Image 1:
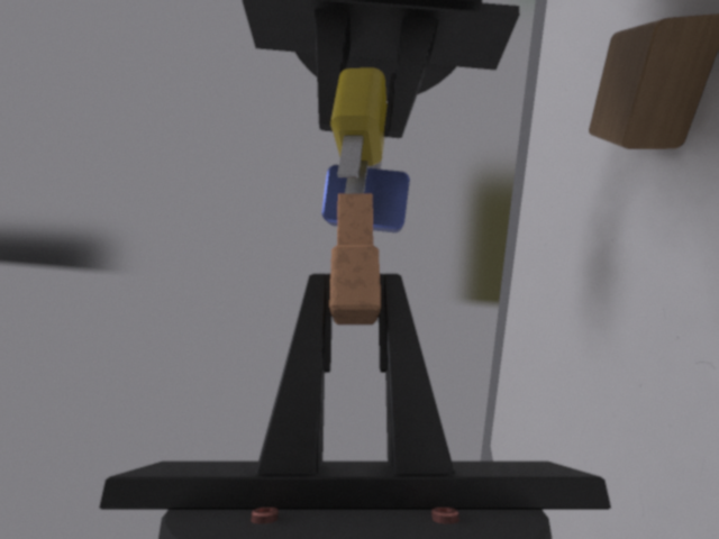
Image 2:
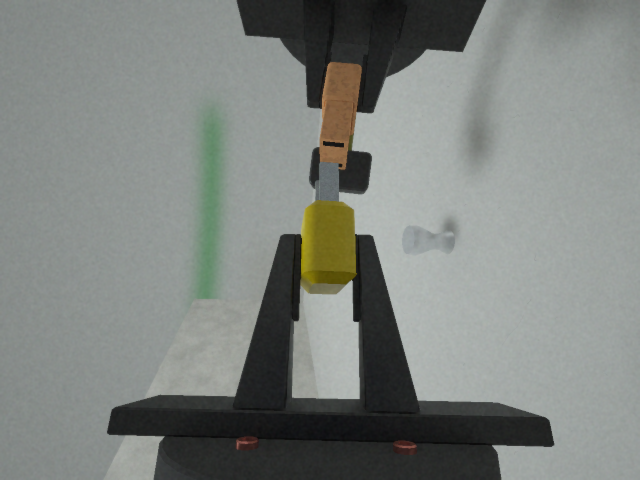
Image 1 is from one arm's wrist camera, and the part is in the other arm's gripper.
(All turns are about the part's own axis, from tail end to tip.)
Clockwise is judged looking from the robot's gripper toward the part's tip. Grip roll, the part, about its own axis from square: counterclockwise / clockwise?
Clockwise
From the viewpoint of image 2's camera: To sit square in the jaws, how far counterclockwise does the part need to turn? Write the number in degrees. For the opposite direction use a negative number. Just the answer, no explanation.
8
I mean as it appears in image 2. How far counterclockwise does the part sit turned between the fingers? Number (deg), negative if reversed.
-8
